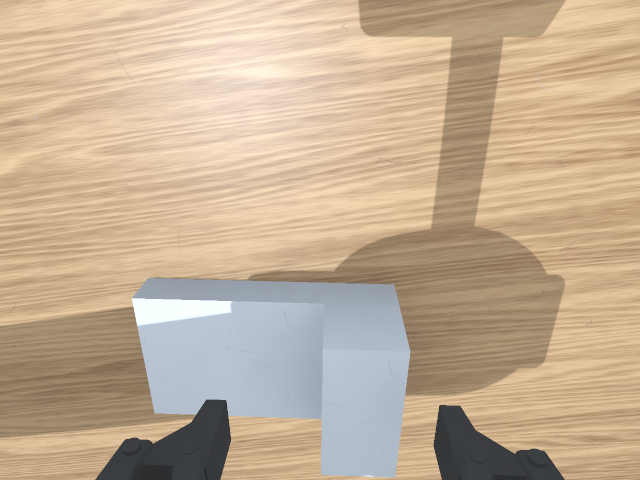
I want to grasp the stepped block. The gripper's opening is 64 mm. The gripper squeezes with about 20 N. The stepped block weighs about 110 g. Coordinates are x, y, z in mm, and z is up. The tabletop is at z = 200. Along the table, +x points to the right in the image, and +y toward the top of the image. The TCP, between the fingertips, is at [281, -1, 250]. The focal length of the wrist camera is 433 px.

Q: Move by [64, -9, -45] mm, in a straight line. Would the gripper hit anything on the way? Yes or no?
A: Yes
